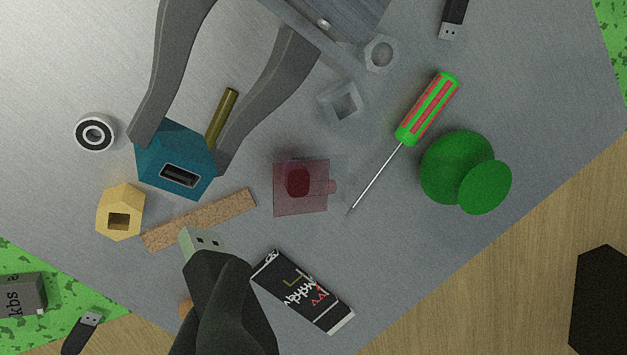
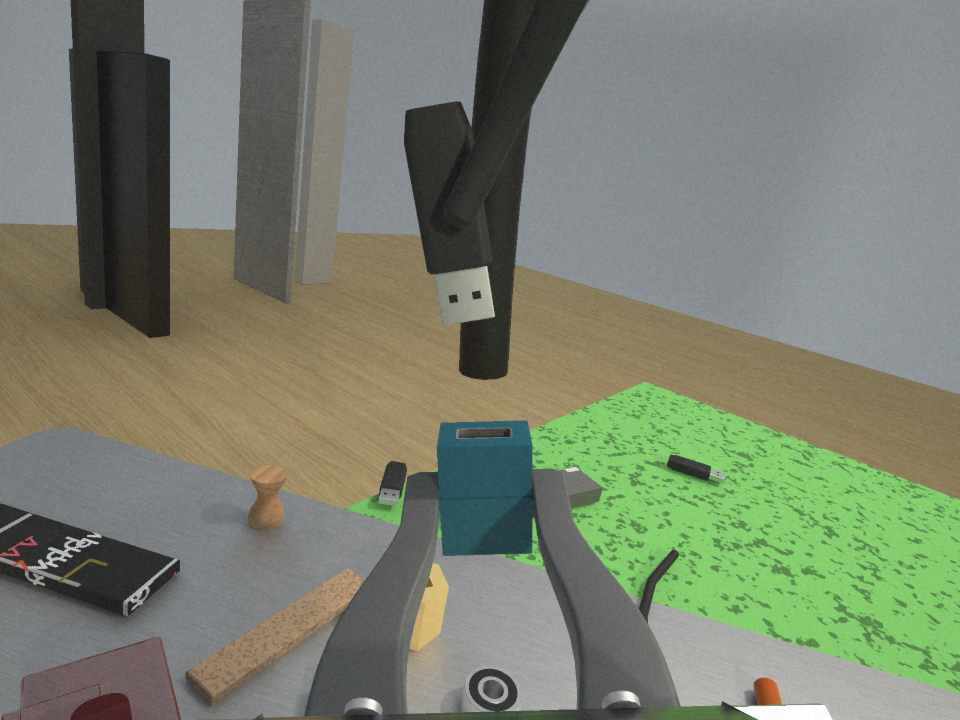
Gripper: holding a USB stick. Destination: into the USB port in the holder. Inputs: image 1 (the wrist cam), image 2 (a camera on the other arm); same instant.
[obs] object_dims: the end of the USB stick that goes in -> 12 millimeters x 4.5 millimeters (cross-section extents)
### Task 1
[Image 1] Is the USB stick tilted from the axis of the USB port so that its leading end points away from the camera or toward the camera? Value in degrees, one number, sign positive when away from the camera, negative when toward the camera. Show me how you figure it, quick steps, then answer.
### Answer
If it were straight, the USB stick would be seen about 41° from end-on
It's seen about 47° from end-on
Its back end leans 47 - 41 = 6° away from the camera, so its leading end points toward the camera
Answer: -6

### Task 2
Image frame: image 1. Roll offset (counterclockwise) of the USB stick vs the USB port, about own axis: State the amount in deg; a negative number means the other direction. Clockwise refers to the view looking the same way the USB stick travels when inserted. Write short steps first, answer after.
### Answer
Across its leading end, its midline runs from (194, 239) to (202, 228)
Matched to the USB port, that would run from (194, 239) to (202, 228)
So it's rolled about 0°
Answer: 0

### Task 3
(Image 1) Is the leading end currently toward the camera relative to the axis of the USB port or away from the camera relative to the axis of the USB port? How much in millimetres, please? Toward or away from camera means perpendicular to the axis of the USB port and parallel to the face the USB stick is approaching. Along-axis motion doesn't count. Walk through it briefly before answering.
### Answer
Image 1: leading end at (198, 233), USB port at (180, 175)
Image 2: leading end at (469, 319), USB port at (484, 433)
Let g be the gap along the axis, d the offset away from image 1's camera, and s the offset to the right in image 1
s ≈ 0.2 mm
In image 1 it looks 17.9 mm out along the axis: 0.54 g + 0.84 d = 17.9
In image 2 it looks 26.1 mm out along the axis: 0.91 g + 0.3 d - 0.28 s = 26.1
Solving: g = 27.6 mm, d = 3.6 mm
Answer: away, 3.6 mm
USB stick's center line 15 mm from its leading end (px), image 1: (213, 271)
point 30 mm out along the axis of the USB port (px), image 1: (196, 230)
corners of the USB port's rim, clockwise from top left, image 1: (166, 162), (200, 176), (192, 187), (159, 174)
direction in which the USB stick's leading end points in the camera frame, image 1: [-0.47, -0.59, 0.66]
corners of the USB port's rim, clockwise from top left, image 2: (458, 429), (509, 428), (511, 436), (457, 438)
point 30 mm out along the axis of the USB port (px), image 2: (480, 310)
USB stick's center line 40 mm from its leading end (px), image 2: (438, 137)
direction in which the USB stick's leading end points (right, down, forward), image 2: [0.16, 0.95, 0.26]
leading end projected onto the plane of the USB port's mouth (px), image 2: (472, 429)
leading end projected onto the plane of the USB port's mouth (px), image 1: (183, 184)

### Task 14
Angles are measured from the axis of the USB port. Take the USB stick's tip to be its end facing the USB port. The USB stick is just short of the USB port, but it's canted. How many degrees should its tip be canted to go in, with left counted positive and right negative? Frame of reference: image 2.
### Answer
+7°

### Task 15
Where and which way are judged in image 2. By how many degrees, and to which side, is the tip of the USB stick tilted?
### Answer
7° to the right

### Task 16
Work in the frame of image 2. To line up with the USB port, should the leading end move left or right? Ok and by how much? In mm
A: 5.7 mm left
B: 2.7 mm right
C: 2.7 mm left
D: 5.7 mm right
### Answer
B

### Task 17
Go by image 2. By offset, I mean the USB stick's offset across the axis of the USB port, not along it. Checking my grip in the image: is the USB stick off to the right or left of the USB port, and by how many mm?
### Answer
Left, 2.7 mm
